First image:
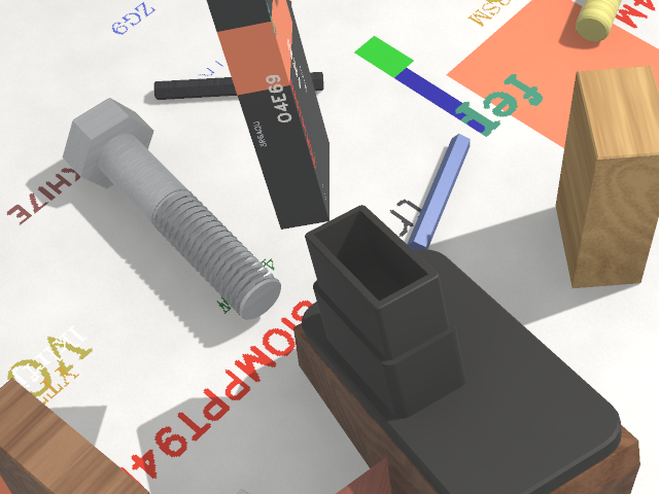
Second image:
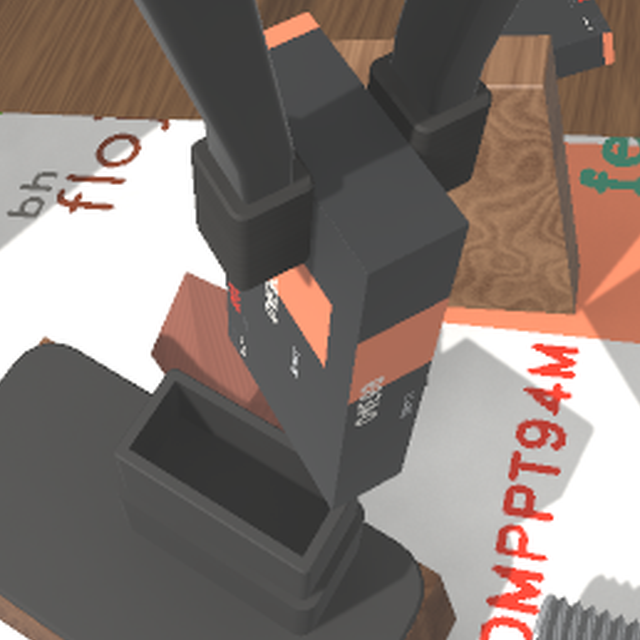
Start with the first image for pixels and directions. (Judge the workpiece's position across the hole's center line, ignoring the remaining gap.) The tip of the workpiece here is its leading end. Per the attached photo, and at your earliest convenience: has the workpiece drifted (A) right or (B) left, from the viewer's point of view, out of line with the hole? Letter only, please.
B

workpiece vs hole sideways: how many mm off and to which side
13.2 mm, left

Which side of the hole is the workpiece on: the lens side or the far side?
the far side

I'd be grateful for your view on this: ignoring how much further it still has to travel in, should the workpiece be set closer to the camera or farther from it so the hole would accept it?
closer

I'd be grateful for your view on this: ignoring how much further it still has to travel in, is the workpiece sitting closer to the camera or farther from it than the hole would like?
farther

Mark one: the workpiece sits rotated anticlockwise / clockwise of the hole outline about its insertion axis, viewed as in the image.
clockwise

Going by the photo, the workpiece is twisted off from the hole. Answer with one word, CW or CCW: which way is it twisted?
CW

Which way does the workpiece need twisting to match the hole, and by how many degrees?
Counterclockwise, 29°
